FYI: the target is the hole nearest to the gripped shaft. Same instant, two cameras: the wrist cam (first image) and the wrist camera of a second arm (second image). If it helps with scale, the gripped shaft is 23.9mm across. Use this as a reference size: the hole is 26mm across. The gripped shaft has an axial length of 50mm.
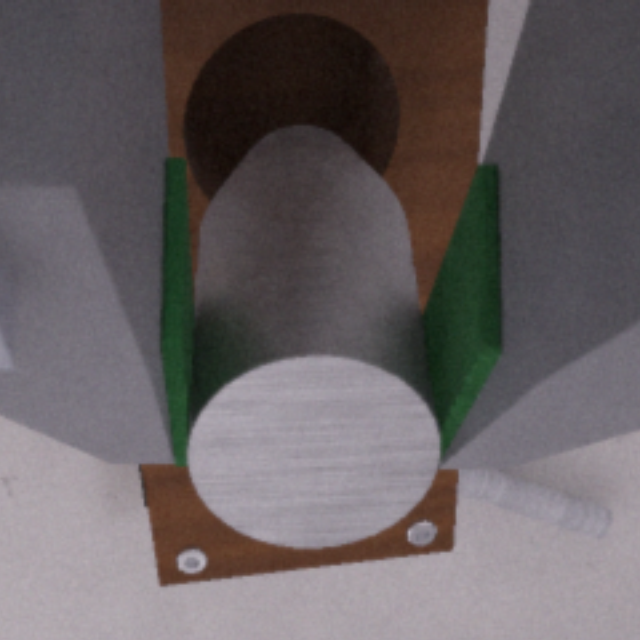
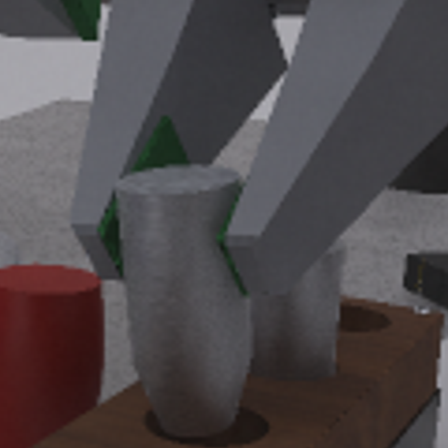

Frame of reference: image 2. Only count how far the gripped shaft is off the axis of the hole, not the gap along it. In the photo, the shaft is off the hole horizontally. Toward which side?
The left side
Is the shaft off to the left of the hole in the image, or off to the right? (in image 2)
It's off to the left.
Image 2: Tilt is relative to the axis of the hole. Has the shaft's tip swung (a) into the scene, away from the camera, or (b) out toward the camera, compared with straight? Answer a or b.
a
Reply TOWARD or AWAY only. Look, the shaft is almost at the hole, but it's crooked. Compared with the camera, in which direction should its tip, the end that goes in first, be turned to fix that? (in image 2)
TOWARD
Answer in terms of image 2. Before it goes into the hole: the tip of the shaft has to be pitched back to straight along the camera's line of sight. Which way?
Toward the lens
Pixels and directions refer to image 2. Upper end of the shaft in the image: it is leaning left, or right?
left
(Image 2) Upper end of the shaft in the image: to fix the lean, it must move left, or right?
right
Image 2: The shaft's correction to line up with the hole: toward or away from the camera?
Away
